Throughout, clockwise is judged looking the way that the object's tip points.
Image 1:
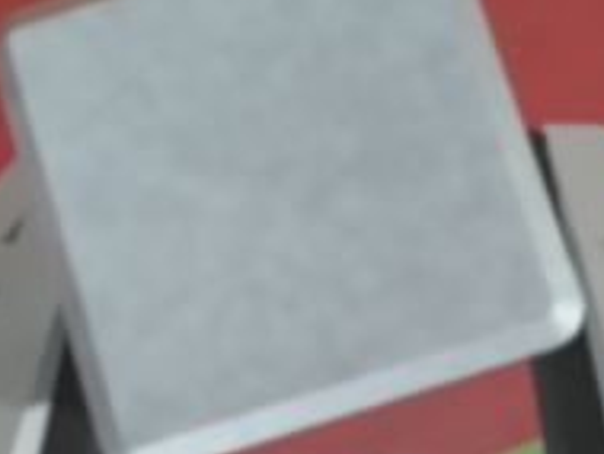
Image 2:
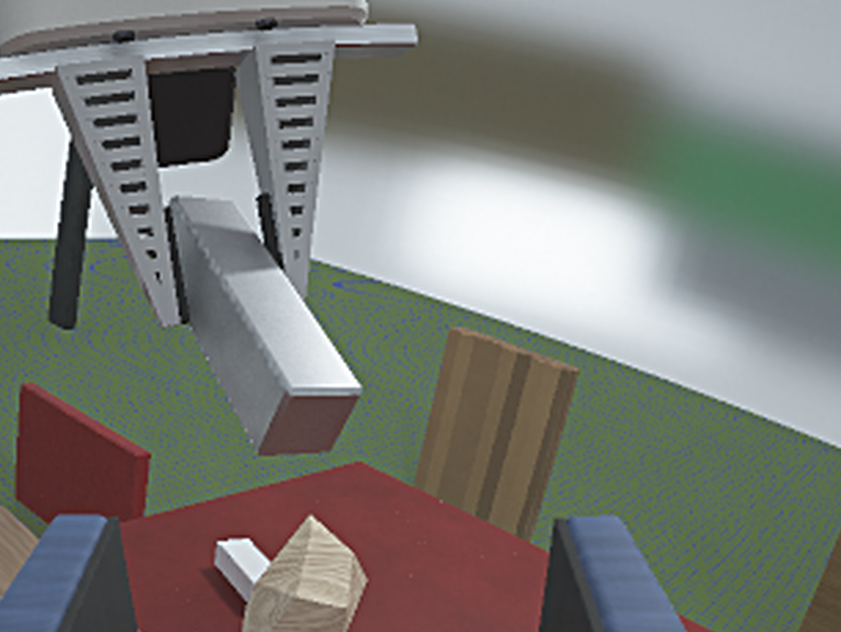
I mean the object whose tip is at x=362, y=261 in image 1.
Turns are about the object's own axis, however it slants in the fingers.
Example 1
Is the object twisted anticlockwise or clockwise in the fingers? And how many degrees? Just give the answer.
18° anticlockwise
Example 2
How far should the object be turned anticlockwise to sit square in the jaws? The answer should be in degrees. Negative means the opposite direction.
-18
